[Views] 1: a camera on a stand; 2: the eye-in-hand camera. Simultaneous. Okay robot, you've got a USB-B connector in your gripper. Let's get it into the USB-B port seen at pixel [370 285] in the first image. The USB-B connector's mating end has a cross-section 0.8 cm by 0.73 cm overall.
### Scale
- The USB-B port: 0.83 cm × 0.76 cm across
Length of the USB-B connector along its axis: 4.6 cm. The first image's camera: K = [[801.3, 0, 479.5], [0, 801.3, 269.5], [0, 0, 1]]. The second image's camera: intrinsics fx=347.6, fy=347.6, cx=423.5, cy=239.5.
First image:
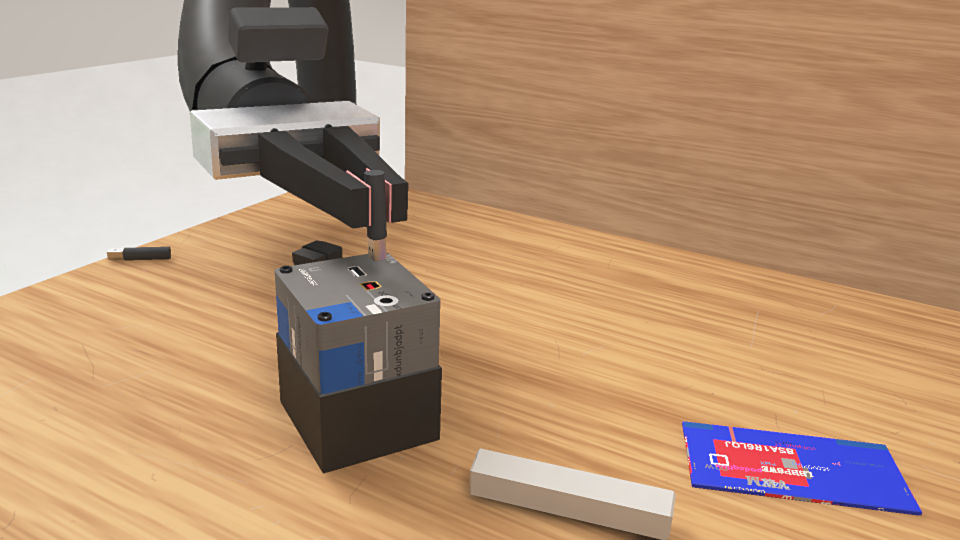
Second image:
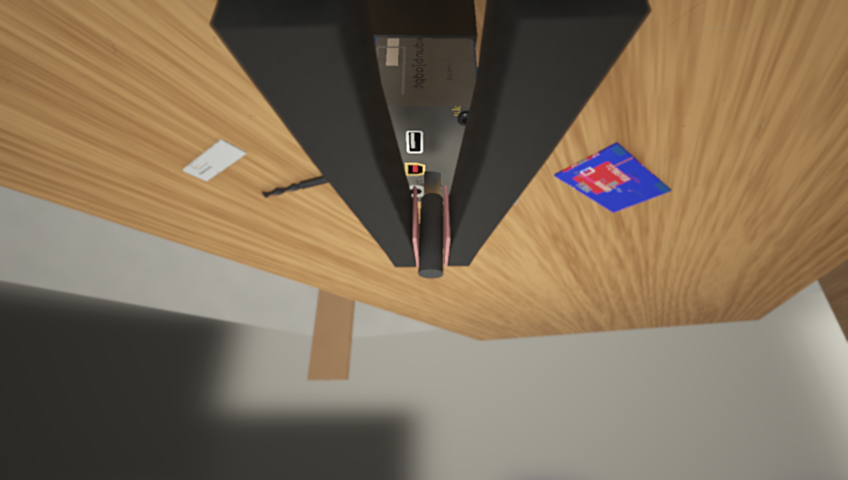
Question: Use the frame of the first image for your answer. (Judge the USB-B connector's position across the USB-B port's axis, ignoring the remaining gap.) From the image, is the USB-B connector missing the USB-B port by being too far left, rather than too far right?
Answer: No
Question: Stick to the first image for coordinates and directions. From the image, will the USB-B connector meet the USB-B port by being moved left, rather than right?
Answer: Yes
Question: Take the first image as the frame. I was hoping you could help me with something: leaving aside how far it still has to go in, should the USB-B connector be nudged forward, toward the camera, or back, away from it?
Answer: forward
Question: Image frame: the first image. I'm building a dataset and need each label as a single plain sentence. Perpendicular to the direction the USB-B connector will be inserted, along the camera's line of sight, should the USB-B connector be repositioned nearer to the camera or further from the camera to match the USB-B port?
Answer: It should be repositioned nearer to the camera.
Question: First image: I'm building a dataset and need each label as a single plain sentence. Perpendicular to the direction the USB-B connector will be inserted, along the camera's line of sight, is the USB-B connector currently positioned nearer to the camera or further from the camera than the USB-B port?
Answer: It is positioned further from the camera.
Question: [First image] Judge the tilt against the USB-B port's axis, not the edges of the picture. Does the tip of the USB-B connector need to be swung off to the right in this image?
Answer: No.
